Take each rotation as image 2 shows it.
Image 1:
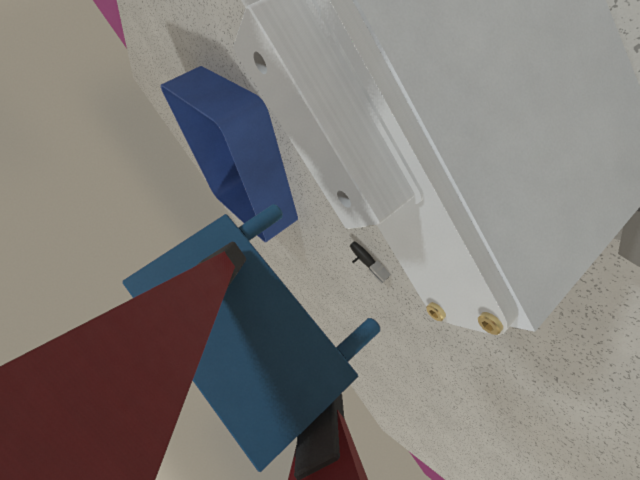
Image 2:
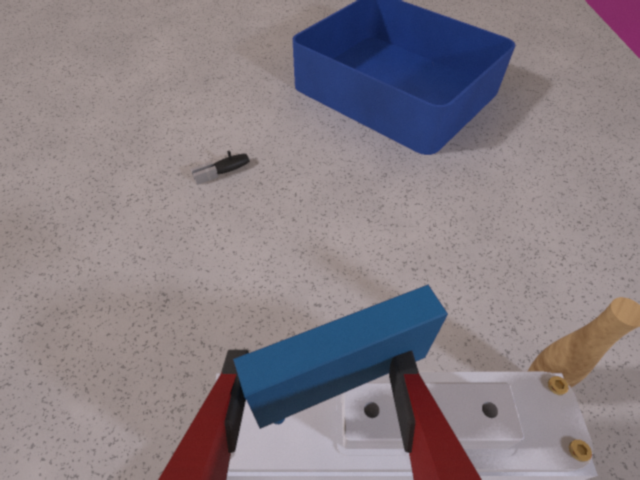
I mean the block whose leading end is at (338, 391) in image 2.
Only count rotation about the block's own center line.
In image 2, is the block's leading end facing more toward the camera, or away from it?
Away
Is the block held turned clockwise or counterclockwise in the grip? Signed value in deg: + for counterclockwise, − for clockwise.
23
